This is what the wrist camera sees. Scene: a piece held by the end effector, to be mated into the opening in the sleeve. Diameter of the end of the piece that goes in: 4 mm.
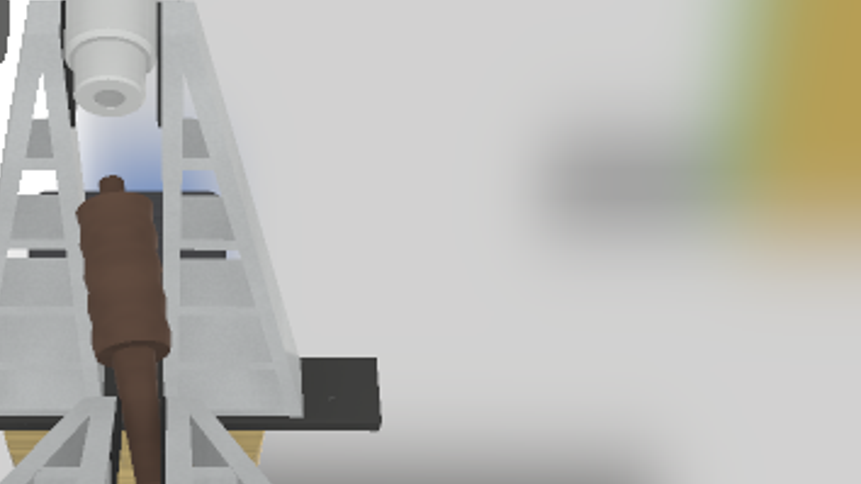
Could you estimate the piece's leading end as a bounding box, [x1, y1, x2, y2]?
[98, 175, 123, 188]

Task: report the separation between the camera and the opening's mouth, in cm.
16.9 cm

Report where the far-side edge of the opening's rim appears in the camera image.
(109, 107)

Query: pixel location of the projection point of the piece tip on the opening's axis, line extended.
(109, 116)

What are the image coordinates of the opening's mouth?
(109, 98)

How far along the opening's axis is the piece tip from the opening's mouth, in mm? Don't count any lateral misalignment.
2.8 mm

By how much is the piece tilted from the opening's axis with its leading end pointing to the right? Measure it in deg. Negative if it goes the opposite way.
-7

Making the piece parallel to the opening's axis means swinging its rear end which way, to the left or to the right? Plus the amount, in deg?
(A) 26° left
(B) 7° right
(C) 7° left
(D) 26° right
C

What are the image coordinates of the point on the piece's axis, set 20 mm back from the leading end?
(126, 297)

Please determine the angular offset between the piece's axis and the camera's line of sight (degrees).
61

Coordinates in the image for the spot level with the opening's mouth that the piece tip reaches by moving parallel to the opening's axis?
(111, 165)

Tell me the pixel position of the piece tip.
(111, 181)

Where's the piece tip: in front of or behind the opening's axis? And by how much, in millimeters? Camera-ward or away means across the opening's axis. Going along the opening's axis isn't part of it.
18.9 mm behind
